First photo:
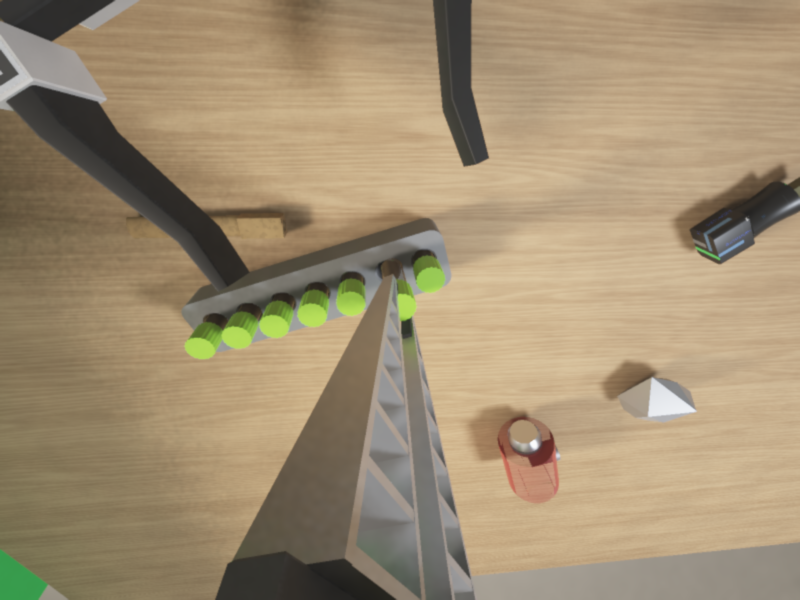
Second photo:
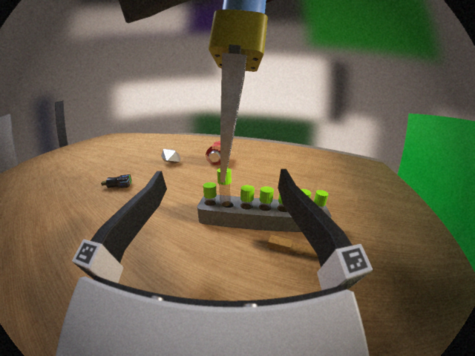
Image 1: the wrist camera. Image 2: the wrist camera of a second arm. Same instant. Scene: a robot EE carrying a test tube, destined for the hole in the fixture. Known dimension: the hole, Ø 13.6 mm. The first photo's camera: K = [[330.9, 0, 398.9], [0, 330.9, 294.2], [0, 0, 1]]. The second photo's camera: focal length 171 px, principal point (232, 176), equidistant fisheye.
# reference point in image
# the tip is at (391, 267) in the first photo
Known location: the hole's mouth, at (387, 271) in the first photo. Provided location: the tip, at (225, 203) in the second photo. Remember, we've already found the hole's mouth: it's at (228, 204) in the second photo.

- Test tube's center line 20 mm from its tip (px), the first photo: (395, 284)
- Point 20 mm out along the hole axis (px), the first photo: (390, 288)
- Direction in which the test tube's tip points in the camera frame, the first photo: [-0.12, -0.52, 0.85]
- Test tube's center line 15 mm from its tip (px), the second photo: (224, 192)
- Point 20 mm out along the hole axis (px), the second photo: (228, 189)
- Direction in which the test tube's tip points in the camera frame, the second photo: [0.01, 0.93, 0.37]
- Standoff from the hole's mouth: 2 mm
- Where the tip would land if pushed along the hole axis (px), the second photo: (225, 205)
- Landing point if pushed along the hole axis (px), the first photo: (391, 265)

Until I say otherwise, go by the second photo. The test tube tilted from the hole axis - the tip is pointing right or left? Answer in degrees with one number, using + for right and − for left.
+1

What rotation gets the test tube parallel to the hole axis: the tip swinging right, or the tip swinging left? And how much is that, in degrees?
1° left

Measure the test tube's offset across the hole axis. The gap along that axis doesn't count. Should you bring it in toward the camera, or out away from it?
Out away from it

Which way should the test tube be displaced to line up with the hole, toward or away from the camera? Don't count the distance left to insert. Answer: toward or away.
away

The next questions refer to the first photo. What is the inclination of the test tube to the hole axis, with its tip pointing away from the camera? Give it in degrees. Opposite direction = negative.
0
